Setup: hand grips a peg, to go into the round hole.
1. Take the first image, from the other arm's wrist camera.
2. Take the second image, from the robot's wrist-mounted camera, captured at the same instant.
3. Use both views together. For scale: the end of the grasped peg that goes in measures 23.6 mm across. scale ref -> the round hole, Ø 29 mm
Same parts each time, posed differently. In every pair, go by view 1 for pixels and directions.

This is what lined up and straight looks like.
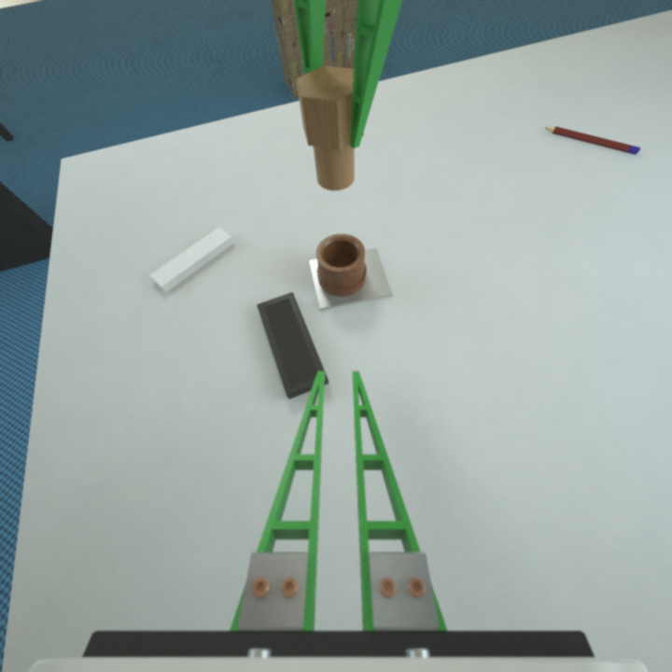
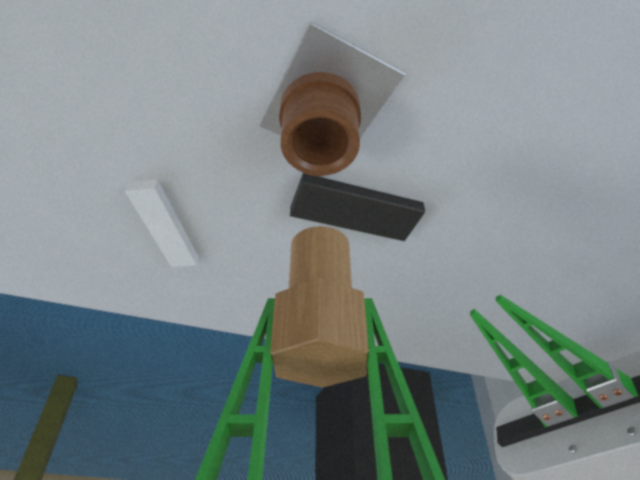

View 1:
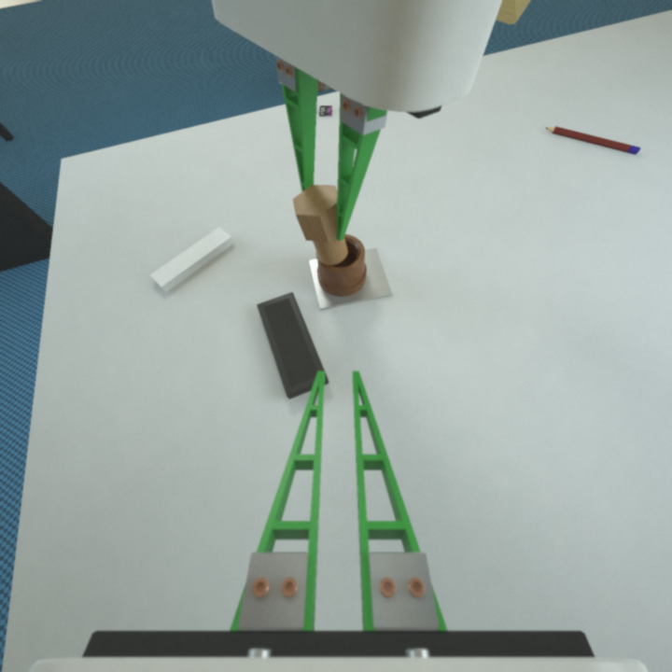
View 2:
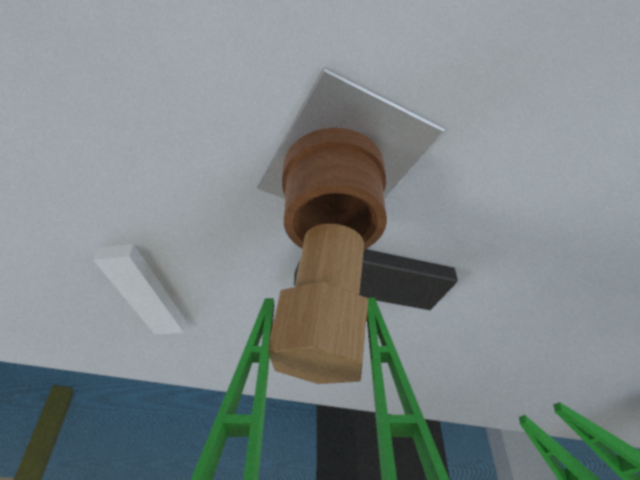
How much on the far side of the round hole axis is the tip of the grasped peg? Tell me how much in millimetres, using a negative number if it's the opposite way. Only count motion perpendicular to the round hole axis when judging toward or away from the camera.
-4.0
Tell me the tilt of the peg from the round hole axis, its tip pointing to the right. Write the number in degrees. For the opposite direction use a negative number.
9

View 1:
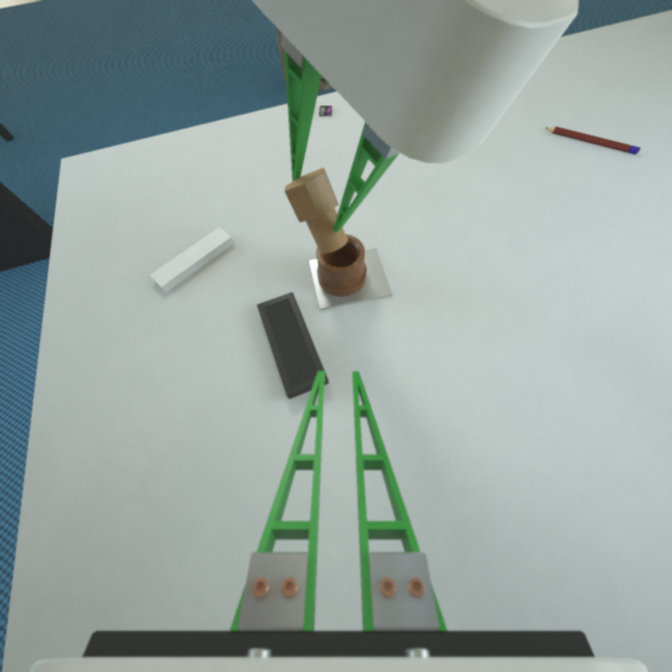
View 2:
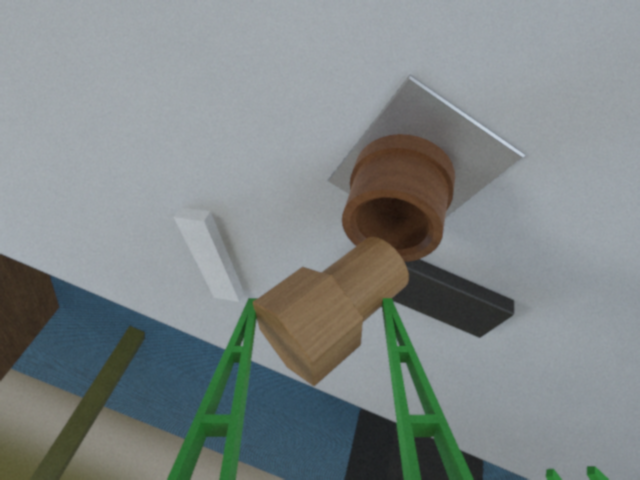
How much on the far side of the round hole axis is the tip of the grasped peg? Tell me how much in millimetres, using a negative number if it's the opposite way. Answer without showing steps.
-4.3
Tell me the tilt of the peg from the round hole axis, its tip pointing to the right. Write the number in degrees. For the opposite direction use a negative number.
18

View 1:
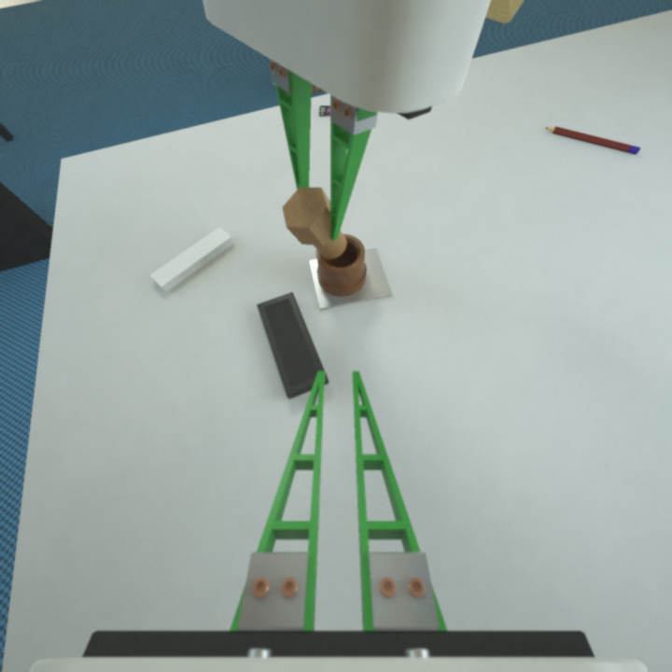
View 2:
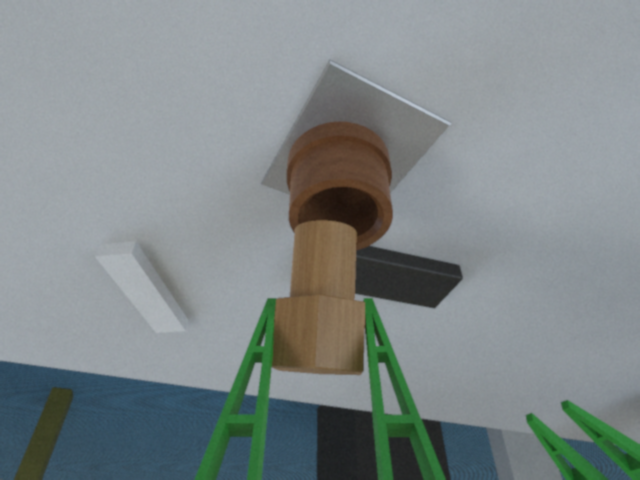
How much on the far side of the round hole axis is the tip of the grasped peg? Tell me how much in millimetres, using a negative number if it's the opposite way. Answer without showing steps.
3.1
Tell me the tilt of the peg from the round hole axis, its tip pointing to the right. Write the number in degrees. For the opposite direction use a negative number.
19
